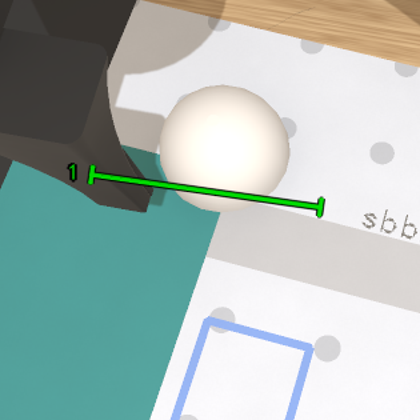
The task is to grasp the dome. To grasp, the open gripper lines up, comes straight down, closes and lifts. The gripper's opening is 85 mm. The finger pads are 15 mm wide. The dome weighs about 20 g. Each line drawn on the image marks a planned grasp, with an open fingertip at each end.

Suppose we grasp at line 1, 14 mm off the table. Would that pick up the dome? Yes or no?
No
